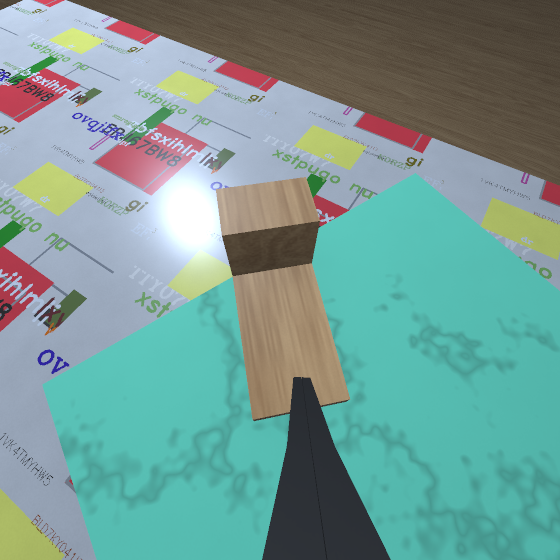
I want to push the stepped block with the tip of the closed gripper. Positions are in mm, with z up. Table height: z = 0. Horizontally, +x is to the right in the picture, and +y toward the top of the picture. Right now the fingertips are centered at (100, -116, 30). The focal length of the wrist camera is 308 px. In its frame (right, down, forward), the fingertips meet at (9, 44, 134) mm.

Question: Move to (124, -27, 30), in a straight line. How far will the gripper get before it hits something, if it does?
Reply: All the way

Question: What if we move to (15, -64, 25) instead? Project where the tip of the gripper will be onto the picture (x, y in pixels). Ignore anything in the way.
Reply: (136, 279)

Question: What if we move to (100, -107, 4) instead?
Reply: (297, 371)

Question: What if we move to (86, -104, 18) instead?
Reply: (270, 361)

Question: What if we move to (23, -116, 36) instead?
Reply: (117, 378)
